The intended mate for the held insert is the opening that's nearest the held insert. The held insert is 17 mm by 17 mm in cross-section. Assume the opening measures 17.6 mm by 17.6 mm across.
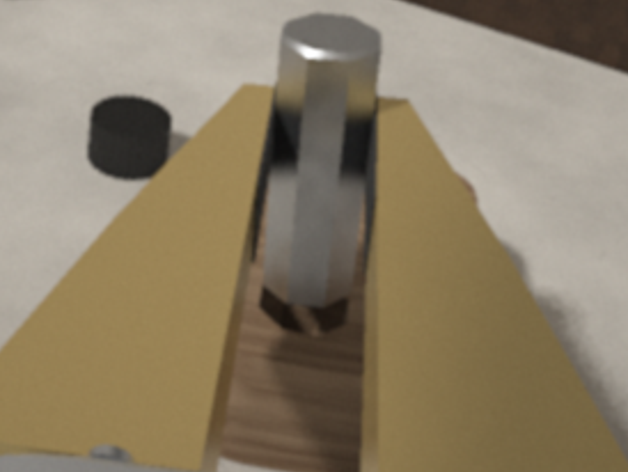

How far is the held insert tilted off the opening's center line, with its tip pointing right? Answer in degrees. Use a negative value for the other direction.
5.7

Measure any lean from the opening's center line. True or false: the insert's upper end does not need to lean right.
false

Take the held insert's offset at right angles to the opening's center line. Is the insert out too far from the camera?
Yes

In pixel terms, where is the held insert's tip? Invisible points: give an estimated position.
(307, 281)

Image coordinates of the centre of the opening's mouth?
(304, 303)

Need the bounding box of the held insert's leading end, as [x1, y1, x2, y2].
[267, 256, 346, 306]

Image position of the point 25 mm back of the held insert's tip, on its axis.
(318, 174)

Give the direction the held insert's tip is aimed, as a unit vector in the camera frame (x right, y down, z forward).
[-0.09, 0.89, 0.44]

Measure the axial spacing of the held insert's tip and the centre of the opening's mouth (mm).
5

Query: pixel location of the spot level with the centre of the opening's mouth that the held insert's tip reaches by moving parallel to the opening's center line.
(303, 298)

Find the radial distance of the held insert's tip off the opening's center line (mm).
2
